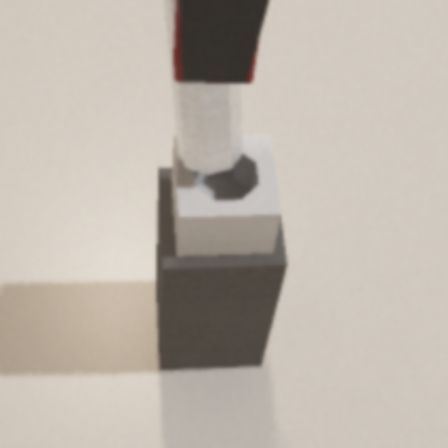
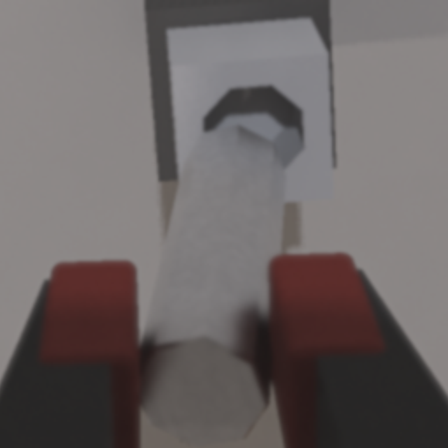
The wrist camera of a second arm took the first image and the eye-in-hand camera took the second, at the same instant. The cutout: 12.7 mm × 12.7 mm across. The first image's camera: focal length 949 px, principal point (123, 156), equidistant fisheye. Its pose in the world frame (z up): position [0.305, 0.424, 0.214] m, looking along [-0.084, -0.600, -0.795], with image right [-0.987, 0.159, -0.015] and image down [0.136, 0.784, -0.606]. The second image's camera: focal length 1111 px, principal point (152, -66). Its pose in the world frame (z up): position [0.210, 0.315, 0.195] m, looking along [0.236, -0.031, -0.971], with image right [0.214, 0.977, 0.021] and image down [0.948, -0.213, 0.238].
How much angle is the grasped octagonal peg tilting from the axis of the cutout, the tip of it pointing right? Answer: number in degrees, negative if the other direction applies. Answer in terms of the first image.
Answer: +6.6

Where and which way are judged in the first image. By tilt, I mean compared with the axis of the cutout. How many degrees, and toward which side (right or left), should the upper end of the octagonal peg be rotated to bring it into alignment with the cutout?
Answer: 6.6° to the right

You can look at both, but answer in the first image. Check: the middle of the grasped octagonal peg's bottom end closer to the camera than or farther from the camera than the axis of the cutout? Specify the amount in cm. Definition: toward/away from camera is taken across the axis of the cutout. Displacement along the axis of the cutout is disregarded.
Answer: Farther, 0.23 cm

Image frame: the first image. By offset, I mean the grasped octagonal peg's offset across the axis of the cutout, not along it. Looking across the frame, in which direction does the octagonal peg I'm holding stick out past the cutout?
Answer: To the left.

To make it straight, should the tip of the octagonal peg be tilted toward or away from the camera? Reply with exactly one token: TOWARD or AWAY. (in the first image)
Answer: AWAY

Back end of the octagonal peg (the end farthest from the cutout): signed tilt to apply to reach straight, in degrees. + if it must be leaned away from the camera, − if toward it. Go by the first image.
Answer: -9.4°
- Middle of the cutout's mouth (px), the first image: (226, 174)
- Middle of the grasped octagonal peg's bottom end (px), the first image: (210, 153)
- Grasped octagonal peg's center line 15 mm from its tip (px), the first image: (206, 93)
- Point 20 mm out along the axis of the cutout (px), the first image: (233, 108)
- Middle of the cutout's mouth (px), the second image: (253, 133)
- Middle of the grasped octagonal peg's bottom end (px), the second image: (234, 168)
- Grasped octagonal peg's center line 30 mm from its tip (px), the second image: (210, 327)
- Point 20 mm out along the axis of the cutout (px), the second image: (273, 208)
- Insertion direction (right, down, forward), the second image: [-0.02, -0.24, 0.97]
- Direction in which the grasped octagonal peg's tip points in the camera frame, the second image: [0.15, -0.33, 0.93]
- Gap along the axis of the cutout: 0.31 cm
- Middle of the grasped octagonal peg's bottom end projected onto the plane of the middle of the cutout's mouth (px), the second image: (232, 157)
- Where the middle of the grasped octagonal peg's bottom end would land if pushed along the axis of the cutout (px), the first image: (209, 162)

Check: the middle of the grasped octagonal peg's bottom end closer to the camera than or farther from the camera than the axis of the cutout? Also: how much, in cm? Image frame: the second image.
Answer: Farther, 0.26 cm
